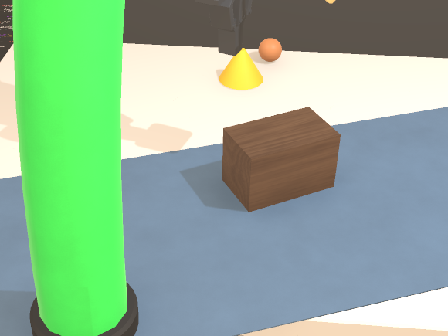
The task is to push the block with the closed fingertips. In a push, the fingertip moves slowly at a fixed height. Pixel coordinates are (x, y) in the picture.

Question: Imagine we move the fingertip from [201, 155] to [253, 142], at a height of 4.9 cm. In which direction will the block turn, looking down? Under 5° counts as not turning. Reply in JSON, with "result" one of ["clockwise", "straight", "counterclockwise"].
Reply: {"result": "clockwise"}
